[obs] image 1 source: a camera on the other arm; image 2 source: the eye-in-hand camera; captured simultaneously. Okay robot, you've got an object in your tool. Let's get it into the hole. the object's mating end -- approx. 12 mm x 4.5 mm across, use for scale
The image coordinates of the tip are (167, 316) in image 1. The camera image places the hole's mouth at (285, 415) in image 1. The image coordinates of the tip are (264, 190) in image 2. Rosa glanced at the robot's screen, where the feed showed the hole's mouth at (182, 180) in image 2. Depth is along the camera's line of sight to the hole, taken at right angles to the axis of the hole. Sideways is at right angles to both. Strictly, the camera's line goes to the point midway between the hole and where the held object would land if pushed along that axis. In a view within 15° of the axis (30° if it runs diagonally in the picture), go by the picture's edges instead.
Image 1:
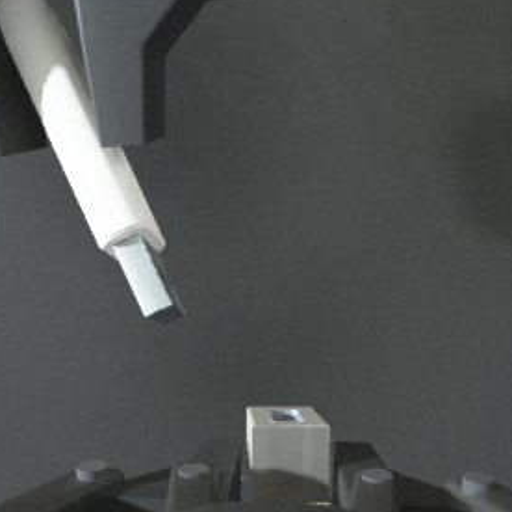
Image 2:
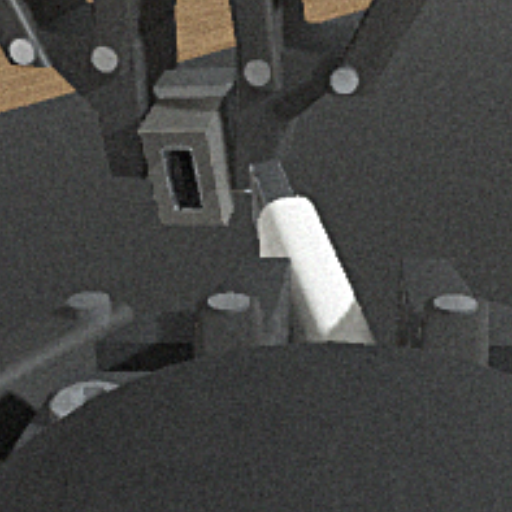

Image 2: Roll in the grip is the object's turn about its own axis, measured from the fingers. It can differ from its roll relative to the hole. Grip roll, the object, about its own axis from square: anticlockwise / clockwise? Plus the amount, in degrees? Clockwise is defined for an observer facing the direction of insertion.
2° clockwise

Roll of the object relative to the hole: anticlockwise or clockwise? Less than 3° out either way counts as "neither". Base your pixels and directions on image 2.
clockwise

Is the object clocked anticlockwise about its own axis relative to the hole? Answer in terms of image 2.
no

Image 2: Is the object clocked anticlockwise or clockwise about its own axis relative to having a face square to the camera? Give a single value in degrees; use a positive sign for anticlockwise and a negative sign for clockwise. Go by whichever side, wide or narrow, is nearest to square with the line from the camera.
-15

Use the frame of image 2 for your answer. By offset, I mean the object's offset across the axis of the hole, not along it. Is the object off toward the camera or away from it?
toward

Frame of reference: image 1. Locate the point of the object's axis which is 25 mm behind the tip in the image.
(101, 172)

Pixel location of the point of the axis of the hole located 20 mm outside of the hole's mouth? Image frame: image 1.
(286, 300)

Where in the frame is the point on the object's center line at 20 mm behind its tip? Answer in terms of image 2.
(300, 277)

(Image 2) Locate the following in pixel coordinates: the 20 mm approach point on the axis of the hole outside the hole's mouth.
(150, 243)

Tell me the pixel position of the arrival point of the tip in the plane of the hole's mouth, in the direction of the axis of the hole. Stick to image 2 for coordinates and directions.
(284, 138)

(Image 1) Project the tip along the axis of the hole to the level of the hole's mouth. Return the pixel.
(168, 423)

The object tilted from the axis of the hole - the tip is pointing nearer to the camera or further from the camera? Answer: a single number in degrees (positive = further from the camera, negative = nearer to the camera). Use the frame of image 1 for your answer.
-11

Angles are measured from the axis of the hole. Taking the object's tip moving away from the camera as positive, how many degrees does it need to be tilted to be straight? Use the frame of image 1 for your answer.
11°

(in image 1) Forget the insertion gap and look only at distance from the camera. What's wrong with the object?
Too close to the camera.

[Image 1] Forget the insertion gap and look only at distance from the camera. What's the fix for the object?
Move it away from the camera.
